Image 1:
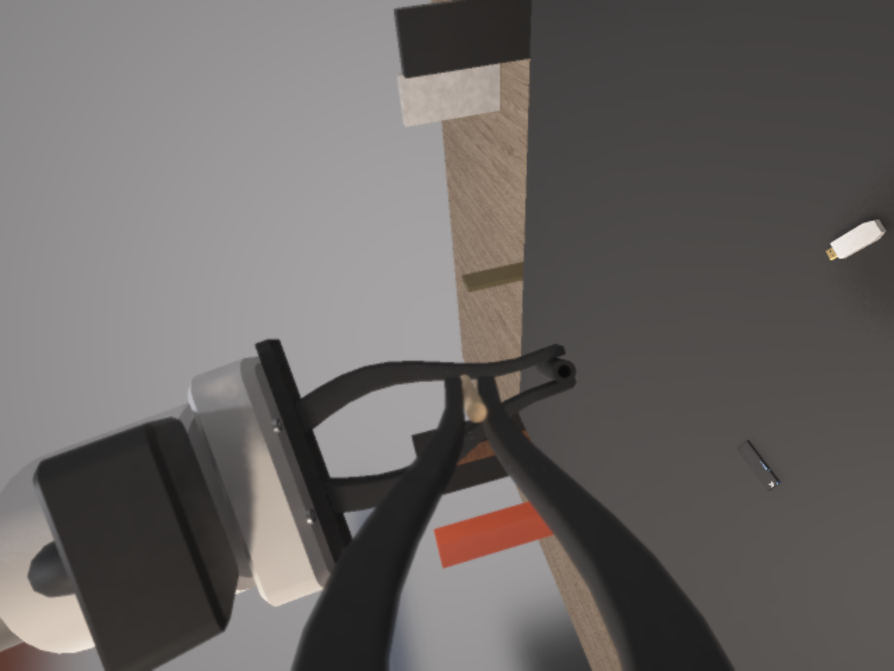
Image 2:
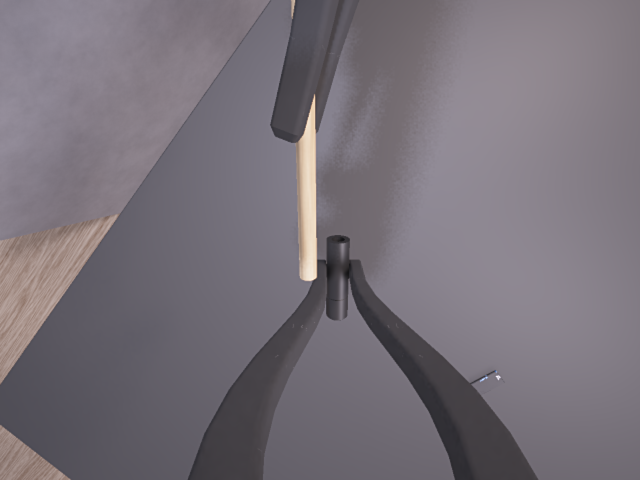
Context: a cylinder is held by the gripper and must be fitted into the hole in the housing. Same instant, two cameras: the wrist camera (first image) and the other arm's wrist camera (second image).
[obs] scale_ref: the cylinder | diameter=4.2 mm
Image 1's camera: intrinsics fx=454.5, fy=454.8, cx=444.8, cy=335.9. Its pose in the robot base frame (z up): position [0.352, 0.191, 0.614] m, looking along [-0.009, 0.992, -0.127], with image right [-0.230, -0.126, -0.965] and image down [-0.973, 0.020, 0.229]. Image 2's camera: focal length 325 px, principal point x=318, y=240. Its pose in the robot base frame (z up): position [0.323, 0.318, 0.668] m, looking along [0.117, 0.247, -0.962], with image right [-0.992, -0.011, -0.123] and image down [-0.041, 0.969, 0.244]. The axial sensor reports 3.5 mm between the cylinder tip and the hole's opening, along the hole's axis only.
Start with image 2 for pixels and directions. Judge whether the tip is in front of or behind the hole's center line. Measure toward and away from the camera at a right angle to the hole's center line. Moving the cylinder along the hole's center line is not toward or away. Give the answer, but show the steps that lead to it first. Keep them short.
Image 2: tip at x=308, y=276, hole at x=338, y=239
Image 1: tip at x=464, y=381, hole at x=564, y=371
Let g be the gap along the axis, d the offset away from image 2's camera, and s the offset to the right in image 2
s ≈ -8.8 mm
In image 2 it looks -9.5 mm out along the axis: 0.93 g + 0.37 d + 0.02 s = -9.5
In image 1 it looks -30.5 mm out along the axis: 0.26 g + 0.76 d + 0.59 s = -30.5
Solving: g = 3.7 mm, d = -34.6 mm
Answer: in front
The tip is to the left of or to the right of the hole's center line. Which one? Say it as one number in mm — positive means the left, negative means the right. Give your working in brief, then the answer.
Tip at x=308, y=276, hole at x=338, y=239
Gap along the axis ≈ 3.5 mm
Pushed straight in, it lands at x=308, y=288
Its miss has a component of 28.9 px to the left
Scale that way ≈ 3.28 px/mm
Offset = 28.9 / 3.28 = 8.8 mm
Answer: 8.8
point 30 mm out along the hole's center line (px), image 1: x=591, y=380
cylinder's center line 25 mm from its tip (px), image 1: x=468, y=390
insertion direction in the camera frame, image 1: [0.00, -0.01, 1.00]
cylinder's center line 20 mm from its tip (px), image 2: x=306, y=199
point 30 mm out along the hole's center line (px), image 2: x=339, y=151
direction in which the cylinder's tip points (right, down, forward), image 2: [0.01, 0.93, 0.37]
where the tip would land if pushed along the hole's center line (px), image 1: x=464, y=379
